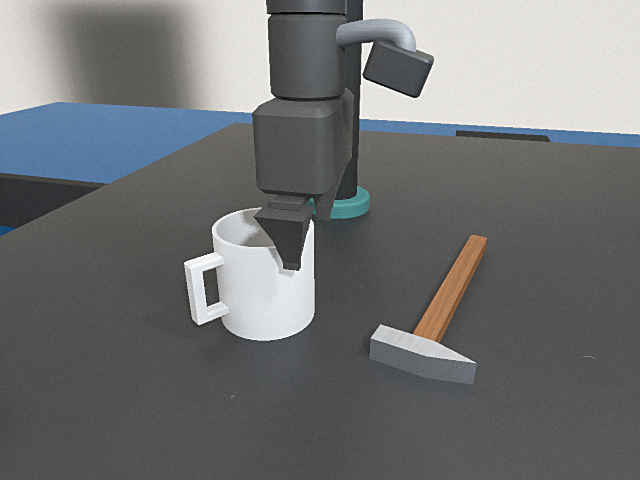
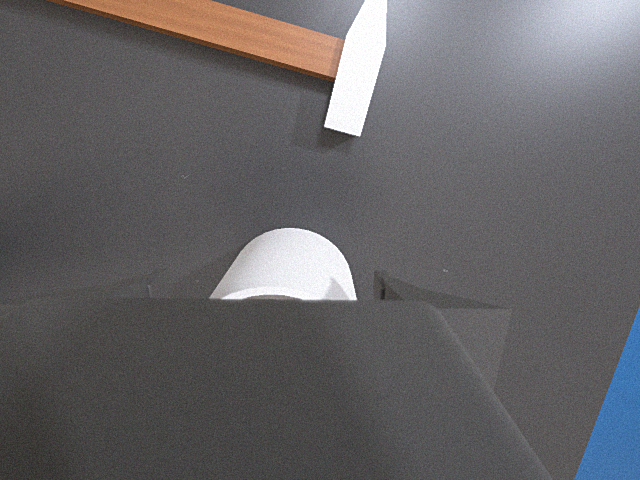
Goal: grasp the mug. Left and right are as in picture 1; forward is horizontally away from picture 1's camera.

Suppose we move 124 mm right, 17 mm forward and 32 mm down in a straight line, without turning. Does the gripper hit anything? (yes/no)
no
